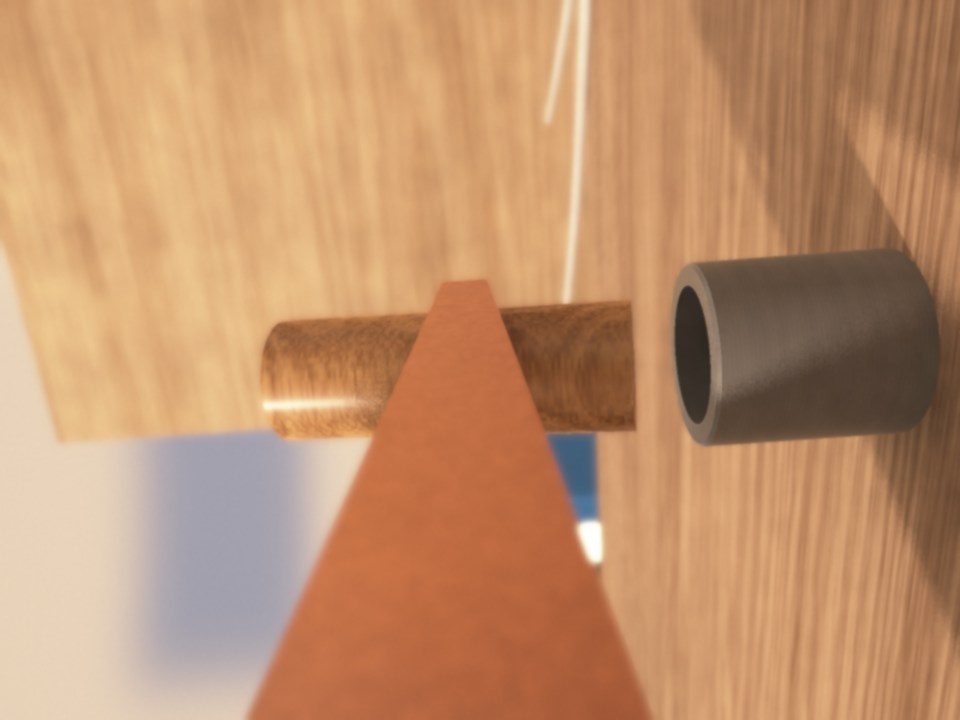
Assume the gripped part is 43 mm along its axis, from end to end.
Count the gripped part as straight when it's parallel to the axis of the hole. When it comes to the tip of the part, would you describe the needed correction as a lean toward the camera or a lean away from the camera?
Away
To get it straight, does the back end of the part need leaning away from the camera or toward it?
Toward the camera
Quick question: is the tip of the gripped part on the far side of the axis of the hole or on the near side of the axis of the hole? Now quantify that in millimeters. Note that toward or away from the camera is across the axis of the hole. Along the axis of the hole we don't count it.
near side, 0.9 mm
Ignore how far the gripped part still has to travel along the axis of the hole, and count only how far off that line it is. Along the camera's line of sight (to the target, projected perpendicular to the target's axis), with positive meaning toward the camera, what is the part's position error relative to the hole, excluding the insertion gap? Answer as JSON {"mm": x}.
{"mm": 0.9}
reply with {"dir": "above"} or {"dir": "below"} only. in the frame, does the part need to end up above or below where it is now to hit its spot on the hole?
{"dir": "above"}
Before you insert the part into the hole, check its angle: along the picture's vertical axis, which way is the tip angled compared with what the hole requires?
Down
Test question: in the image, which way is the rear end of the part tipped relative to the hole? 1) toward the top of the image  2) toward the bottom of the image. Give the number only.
1
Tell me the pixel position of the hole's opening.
[691, 354]
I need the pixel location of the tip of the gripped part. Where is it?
[633, 365]
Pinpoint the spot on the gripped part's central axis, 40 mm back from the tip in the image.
[309, 379]
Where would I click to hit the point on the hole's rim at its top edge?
[685, 286]
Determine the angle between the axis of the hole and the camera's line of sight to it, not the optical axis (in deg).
76°
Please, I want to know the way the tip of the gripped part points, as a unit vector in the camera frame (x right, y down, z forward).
[0.97, -0.04, -0.22]
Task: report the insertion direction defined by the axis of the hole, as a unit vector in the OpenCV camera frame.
[1.00, -0.07, -0.02]
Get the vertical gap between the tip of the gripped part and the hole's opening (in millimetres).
6.9 mm
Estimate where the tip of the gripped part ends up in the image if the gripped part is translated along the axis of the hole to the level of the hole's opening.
[693, 361]
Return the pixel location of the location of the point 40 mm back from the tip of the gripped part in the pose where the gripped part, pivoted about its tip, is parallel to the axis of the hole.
[285, 390]
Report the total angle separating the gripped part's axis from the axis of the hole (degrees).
12°
